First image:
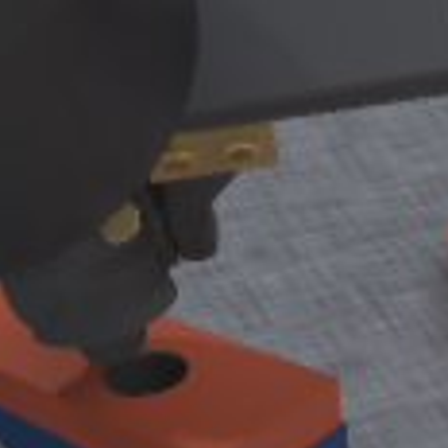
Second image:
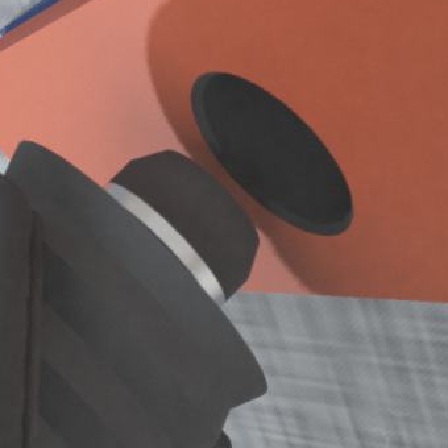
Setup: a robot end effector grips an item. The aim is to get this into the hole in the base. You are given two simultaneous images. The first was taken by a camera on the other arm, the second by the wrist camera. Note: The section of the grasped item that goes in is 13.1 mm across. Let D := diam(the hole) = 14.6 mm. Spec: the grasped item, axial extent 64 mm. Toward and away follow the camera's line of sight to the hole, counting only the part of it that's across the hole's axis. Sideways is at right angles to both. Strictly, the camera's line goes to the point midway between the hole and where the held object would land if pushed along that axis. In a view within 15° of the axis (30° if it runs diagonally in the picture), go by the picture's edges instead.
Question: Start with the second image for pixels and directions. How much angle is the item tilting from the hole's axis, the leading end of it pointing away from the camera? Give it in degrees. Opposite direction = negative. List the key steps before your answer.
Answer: If it were straight, the item would be seen about 68° from end-on
It's seen about 75° from end-on
Its tail end leans 75 - 68 = 7° further from the camera, so its leading end points nearer to the camera
Answer: -7

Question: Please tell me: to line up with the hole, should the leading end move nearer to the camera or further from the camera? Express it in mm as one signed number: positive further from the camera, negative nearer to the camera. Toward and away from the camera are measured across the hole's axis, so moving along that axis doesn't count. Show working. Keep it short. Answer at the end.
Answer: The second image: leading end at (210, 199), hole at (268, 156)
The first image: leading end at (116, 349), hole at (145, 372)
Let g be the gap along the axis, d the offset away from the second image's camera, and s the offset downward in the second image
s ≈ -0.7 mm
In the second image it looks 5.7 mm out along the axis: 0.9 g + 0.43 d = 5.7
In the first image it looks -4.5 mm across the axis (right is positive): -0.81 d - 0.58 s = -4.5
Solving: g = 3.4 mm, d = 6.1 mm
Answer: -6.1
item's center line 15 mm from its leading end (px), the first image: (93, 274)
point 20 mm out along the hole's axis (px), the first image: (128, 271)
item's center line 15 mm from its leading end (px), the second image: (74, 331)
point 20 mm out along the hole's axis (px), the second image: (80, 337)
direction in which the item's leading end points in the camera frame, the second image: [0.71, -0.68, 0.19]
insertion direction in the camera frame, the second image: [0.70, -0.64, 0.31]
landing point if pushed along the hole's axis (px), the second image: (238, 171)
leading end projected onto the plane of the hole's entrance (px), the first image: (119, 366)

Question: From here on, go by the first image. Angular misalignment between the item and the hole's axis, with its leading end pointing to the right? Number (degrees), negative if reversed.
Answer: 6

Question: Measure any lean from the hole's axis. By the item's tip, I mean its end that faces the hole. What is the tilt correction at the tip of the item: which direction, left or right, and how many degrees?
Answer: Left, 6°
